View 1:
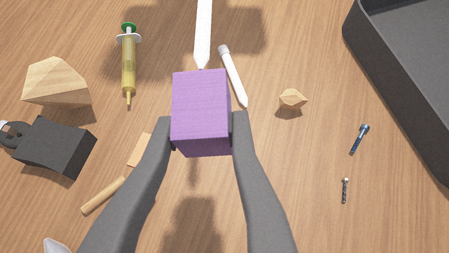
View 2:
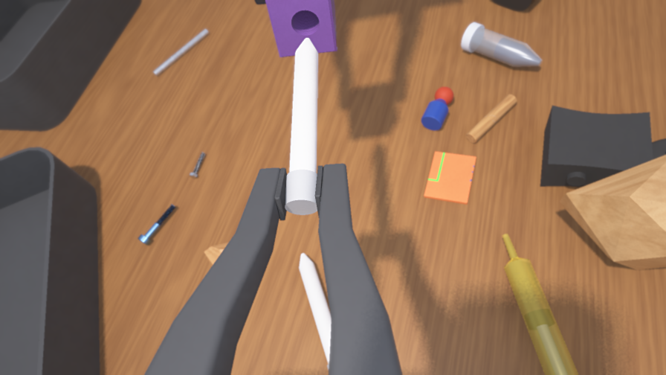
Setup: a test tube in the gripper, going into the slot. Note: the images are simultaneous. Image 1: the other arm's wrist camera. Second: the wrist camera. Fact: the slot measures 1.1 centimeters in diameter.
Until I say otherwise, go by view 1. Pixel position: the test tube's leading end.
(200, 69)
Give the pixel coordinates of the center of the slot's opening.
(201, 83)
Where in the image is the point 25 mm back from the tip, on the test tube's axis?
(202, 33)
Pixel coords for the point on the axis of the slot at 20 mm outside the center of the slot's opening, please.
(201, 50)
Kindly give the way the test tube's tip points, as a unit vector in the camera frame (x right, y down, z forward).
[-0.01, 0.89, -0.46]
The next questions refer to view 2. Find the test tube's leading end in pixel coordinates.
(307, 40)
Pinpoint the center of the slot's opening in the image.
(305, 23)
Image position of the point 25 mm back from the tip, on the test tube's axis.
(305, 90)
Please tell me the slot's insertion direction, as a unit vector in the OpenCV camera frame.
[-0.03, -0.81, 0.58]
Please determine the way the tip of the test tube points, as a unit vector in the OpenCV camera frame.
[-0.01, -0.87, 0.49]
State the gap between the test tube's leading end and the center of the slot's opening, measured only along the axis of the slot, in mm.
9
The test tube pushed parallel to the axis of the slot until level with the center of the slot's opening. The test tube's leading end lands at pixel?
(307, 26)
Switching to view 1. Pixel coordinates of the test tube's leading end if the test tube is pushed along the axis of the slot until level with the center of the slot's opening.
(200, 85)
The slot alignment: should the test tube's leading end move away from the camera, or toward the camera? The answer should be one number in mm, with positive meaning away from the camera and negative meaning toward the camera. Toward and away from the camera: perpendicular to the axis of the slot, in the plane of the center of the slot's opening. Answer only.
-1
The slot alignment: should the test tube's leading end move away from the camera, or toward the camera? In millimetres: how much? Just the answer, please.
1 mm toward
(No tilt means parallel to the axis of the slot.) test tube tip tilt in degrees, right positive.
-2.9
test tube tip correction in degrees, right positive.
2.9
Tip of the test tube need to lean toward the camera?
No
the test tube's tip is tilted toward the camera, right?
yes
